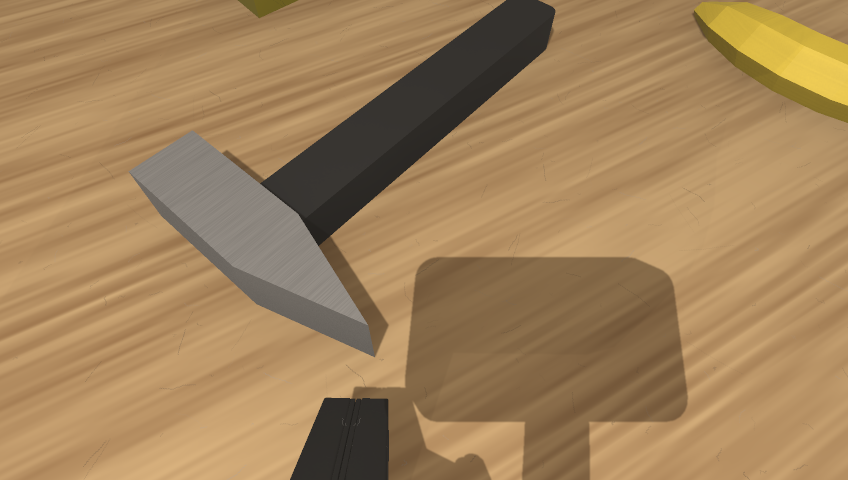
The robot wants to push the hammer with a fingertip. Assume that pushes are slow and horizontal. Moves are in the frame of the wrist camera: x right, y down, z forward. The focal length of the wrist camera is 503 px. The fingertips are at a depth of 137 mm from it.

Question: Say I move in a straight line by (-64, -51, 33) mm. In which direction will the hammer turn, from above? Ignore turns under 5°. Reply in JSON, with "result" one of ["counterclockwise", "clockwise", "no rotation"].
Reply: {"result": "no rotation"}

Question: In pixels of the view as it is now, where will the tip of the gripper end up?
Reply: (179, 237)
